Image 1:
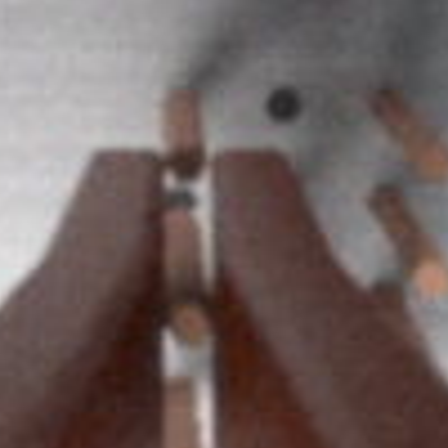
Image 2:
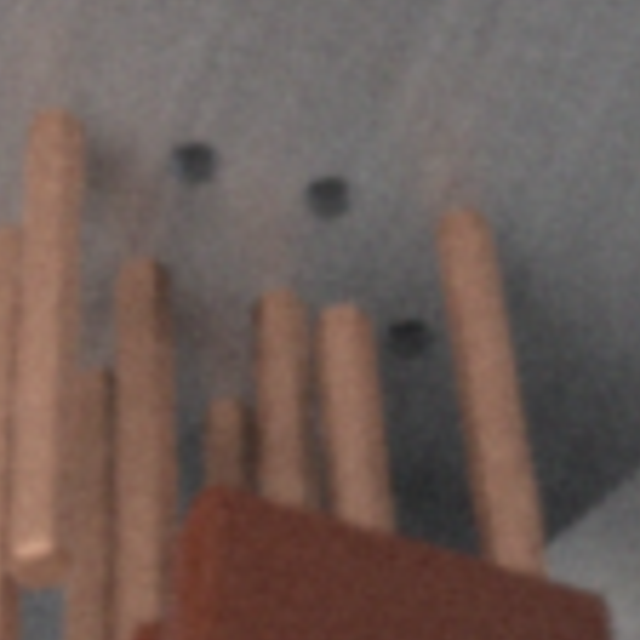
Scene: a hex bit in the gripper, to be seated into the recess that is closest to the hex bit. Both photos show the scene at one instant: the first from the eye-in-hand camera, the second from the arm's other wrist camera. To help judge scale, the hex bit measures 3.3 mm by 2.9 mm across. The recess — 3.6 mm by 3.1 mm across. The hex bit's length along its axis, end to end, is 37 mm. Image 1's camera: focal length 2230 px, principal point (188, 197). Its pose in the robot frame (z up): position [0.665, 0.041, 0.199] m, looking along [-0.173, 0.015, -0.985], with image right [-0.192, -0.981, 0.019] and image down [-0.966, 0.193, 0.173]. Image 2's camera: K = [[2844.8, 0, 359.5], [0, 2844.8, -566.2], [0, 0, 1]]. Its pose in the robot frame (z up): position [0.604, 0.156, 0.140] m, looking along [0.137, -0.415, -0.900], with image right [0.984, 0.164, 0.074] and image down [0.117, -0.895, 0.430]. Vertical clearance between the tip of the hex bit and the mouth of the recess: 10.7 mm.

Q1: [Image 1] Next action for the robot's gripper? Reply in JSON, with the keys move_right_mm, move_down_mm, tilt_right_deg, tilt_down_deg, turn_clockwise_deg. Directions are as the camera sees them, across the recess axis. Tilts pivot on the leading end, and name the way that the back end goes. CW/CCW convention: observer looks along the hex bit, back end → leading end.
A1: {"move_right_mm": 0.1, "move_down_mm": 0.0, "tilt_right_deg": 0, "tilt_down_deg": 0, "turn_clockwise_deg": 0}
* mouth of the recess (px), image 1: (179, 202)
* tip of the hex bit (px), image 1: (180, 225)
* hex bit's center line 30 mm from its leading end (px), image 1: (187, 305)
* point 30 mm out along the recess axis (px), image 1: (185, 273)
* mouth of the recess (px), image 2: (329, 197)
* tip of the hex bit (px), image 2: (341, 323)
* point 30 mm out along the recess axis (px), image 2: (368, 597)
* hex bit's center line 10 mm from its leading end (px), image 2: (354, 456)
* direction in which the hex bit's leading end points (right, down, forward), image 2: [-0.07, -0.43, 0.90]
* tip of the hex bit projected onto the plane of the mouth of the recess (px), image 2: (329, 196)
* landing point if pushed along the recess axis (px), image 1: (178, 203)
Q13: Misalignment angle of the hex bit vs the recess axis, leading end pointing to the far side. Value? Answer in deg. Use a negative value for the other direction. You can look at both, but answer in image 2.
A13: 0.1
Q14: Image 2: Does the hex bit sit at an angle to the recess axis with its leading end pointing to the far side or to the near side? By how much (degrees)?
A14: far side, 0.1°
